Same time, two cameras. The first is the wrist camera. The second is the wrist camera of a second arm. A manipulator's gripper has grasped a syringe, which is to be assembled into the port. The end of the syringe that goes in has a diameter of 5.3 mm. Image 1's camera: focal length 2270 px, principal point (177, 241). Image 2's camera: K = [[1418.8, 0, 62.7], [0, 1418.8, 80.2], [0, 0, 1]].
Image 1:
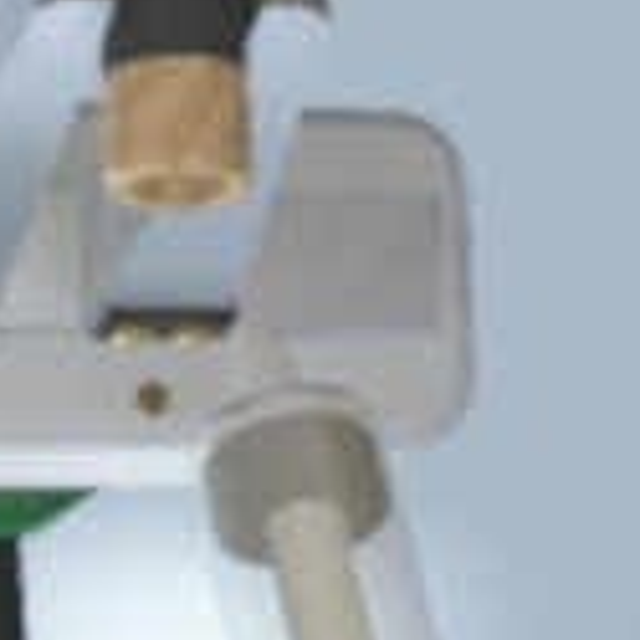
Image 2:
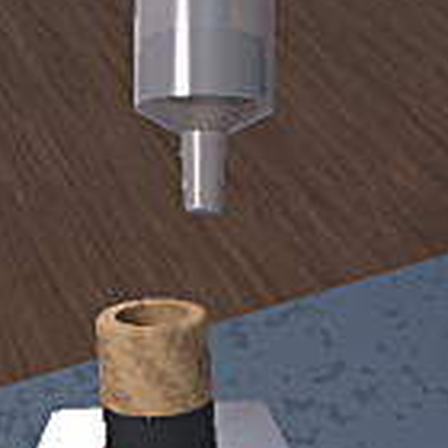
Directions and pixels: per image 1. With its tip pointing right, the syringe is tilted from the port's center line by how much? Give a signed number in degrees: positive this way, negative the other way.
-8
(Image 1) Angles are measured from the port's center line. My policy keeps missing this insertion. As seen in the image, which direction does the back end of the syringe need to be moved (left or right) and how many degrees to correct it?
Left, 8 degrees
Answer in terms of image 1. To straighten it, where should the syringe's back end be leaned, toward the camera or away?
It should be leaned away from the camera.
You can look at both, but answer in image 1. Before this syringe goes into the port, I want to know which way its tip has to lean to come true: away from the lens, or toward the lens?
Toward the lens
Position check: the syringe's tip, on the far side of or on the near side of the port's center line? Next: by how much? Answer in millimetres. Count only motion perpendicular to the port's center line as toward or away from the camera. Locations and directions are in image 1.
far side, 2 mm
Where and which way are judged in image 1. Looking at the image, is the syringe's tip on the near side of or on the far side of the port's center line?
far side
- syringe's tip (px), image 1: (257, 324)
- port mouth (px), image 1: (178, 189)
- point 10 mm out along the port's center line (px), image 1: (182, 298)
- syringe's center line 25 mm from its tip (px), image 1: (315, 575)
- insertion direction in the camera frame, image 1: [-0.03, -0.95, 0.31]
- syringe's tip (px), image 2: (202, 211)
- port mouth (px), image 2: (151, 314)
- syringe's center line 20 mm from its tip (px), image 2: (203, 42)
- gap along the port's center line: 12 mm
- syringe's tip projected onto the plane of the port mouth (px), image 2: (209, 312)
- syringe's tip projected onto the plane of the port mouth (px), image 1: (251, 193)
